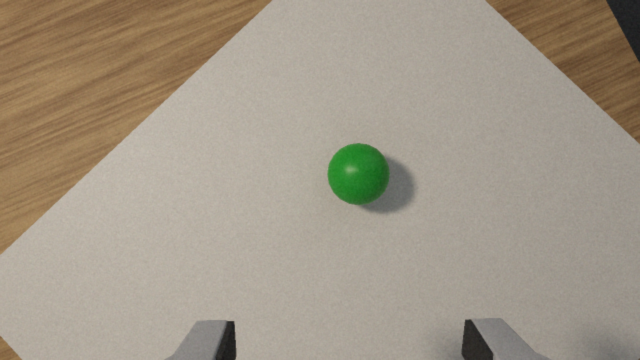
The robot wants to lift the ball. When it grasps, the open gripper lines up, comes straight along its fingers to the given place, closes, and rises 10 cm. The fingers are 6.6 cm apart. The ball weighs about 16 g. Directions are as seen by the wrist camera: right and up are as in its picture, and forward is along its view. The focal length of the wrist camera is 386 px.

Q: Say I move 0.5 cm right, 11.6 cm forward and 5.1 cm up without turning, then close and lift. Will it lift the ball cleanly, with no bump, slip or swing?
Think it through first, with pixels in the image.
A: Open fingertips: (287, 170) and (398, 170)
Their height above the table: 2.3 cm
Way in: clear.
The fingers overlap it by 1.5 cm from their tips.
Width at the pads: 3.6 cm
Once gripped, the pads press on it about 10° from head-on.
Weight: about 16 g
Center of mass: (358, 174)
The pads can hold that.
Answer: Yes.

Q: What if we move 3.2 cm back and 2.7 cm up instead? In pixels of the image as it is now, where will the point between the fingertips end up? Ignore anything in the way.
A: (361, 270)

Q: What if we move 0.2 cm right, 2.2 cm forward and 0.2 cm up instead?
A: (349, 305)
